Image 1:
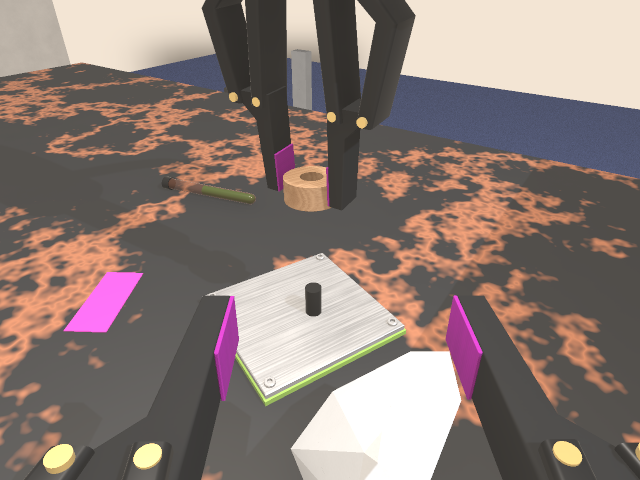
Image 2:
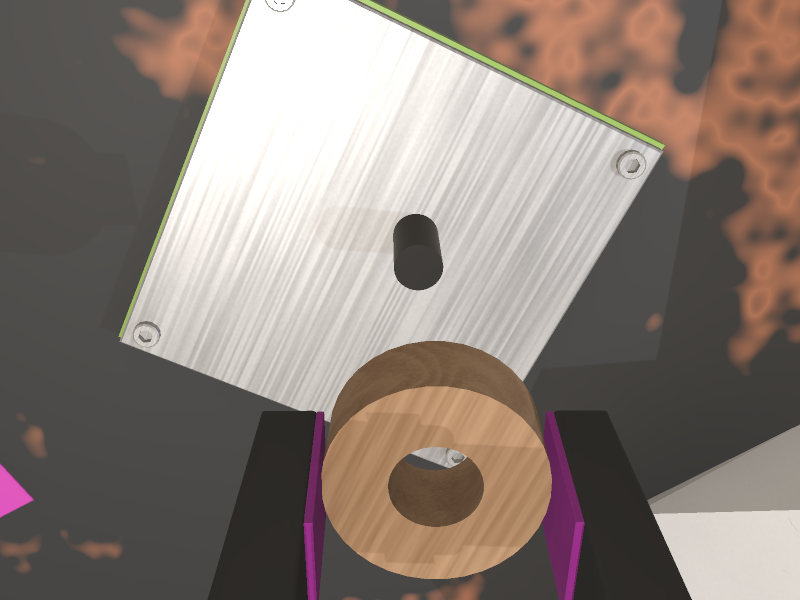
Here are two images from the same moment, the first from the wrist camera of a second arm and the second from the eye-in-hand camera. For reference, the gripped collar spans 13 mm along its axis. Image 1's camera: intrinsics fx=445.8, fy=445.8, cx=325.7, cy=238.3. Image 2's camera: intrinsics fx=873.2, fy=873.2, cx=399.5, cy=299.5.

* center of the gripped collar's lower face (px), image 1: x=312, y=199
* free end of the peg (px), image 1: x=313, y=287
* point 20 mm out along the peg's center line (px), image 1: x=313, y=261
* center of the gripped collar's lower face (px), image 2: x=434, y=433
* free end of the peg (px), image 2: x=418, y=267
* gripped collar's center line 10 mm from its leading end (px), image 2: x=435, y=472
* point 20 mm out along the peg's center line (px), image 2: x=422, y=308
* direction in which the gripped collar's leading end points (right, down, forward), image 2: [0.02, -0.39, 0.92]
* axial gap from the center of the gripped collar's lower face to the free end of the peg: 62.7 mm
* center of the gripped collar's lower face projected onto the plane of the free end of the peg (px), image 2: x=419, y=268
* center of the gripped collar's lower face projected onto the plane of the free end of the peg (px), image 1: x=313, y=287

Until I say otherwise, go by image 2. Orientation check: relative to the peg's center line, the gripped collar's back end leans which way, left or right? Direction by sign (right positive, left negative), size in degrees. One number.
-2

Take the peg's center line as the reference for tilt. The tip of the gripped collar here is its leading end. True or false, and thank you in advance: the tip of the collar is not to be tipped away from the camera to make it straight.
True

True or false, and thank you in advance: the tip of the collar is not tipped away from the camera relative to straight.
False

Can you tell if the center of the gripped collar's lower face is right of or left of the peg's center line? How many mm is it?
right, 0.1 mm

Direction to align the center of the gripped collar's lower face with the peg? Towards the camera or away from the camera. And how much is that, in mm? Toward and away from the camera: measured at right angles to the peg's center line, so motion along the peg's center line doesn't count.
towards, 0.2 mm

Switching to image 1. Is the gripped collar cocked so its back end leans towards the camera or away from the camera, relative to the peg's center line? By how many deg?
away, 3°

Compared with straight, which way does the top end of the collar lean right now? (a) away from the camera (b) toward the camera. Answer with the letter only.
a
